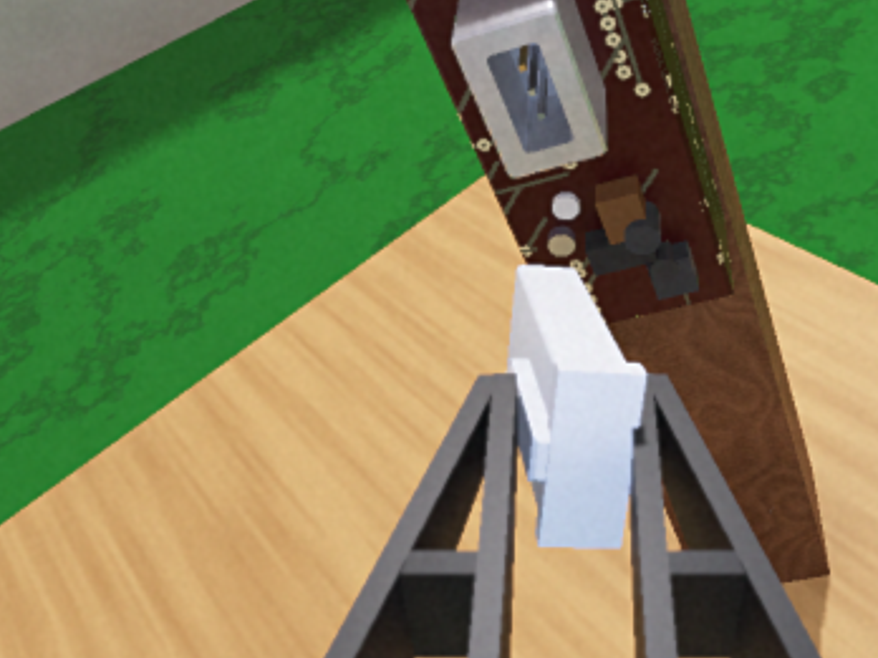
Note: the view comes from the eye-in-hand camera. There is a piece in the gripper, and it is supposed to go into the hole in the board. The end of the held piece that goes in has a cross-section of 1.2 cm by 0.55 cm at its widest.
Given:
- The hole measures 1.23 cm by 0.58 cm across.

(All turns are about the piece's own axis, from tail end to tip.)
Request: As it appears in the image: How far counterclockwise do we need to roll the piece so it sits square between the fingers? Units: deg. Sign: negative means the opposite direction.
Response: 7
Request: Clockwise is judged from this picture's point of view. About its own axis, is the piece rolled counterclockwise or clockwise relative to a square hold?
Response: Clockwise
